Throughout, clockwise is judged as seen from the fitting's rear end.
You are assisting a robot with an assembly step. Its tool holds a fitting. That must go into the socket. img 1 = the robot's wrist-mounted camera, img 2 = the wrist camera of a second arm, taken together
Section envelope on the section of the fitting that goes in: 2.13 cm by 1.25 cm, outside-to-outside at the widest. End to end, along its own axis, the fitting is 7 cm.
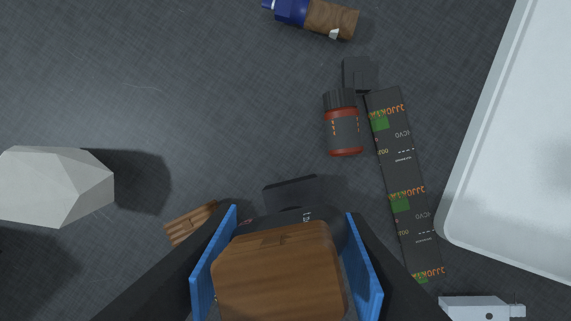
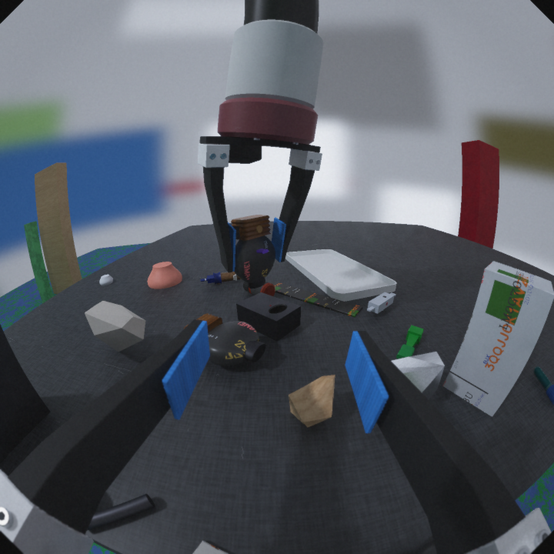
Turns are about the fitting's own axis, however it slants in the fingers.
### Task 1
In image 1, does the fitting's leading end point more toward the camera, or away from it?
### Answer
away

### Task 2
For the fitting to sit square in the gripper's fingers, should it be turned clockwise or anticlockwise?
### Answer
clockwise
